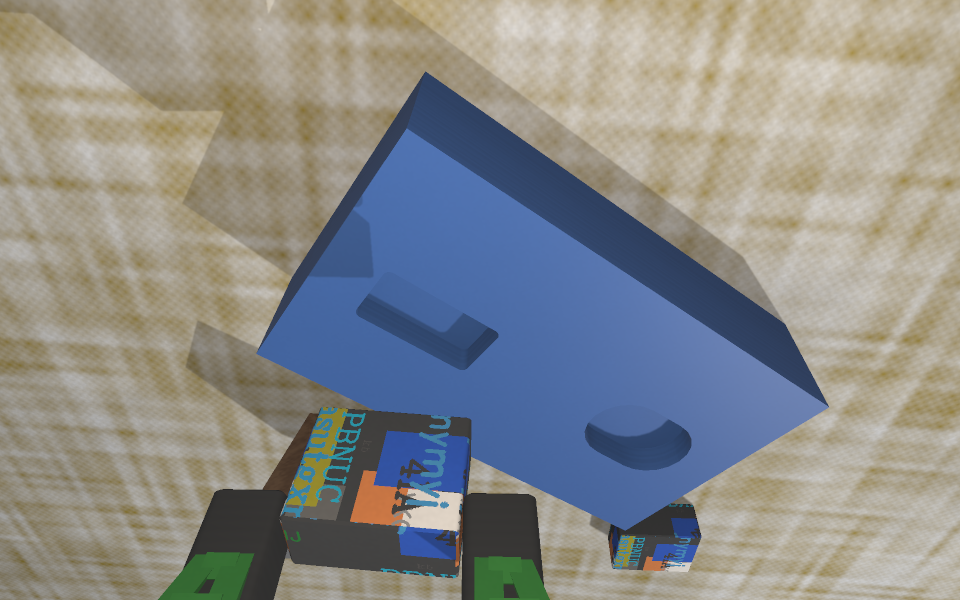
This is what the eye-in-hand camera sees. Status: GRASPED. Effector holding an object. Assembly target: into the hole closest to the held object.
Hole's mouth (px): (427, 324)
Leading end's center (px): (397, 435)
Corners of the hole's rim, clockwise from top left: (387, 269), (501, 334), (463, 372), (353, 313)
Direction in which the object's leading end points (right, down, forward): [0.09, -0.60, 0.80]
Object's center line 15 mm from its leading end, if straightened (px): (382, 518)
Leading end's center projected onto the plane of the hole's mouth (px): (415, 335)
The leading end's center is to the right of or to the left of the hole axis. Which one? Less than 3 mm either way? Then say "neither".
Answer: neither
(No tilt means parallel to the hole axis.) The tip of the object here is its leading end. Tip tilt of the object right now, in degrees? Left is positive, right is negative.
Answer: -2.2°
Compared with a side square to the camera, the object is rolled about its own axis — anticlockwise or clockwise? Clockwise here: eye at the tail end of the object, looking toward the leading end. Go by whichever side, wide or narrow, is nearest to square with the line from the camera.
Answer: Anticlockwise
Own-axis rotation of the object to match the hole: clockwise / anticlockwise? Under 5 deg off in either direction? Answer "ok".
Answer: Clockwise
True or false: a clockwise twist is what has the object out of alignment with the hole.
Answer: False
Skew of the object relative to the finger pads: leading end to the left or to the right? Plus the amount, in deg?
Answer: 4.5 deg right
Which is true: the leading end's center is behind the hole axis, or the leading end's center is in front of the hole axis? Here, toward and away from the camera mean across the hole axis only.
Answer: Behind
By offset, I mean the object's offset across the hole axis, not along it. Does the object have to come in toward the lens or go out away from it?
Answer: in
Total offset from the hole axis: 4 mm
